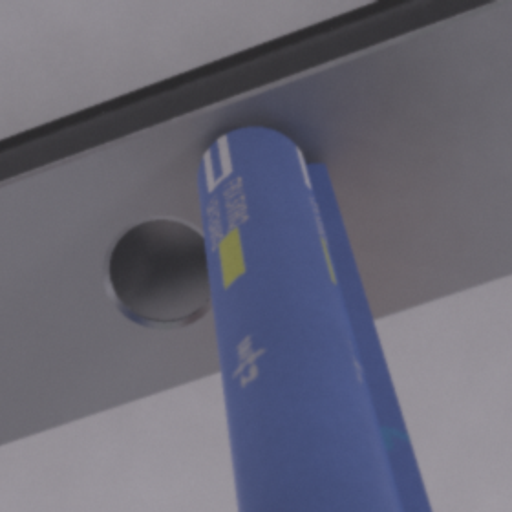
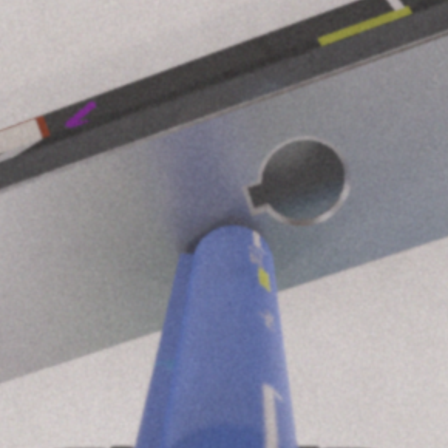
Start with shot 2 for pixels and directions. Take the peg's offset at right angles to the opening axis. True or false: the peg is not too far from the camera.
False
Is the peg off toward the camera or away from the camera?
away from the camera
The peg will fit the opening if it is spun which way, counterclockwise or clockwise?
counterclockwise
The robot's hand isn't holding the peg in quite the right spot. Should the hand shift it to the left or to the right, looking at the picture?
It should shift it to the right.
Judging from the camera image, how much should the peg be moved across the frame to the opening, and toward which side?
16 mm toward the right
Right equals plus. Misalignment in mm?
-16 mm
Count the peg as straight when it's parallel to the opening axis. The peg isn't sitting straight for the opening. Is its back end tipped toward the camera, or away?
Toward
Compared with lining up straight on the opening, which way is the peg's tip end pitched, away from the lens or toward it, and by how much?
Away from the lens, 10°
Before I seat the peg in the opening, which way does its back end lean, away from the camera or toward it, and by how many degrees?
Toward the camera, by 10 degrees.
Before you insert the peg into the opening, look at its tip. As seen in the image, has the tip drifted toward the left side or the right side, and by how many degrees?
The right side, 2 degrees
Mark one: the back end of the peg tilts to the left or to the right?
left
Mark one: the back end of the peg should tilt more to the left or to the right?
right
